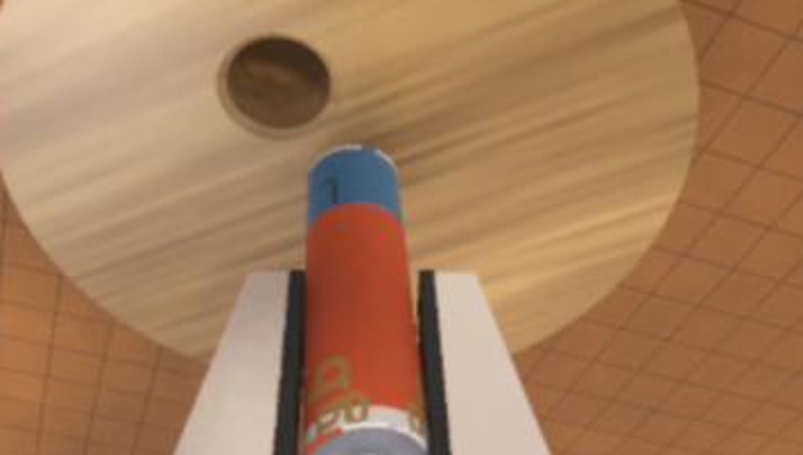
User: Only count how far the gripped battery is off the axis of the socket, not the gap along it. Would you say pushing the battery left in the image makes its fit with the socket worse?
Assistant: No
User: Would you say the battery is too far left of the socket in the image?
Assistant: No
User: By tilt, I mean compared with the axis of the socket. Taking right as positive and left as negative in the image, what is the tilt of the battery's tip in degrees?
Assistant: -2°
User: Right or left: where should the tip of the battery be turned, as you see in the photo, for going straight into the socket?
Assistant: right
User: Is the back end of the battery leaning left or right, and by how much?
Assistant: Right, 2°
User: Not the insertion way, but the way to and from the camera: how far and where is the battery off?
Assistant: 15 mm too far from the camera
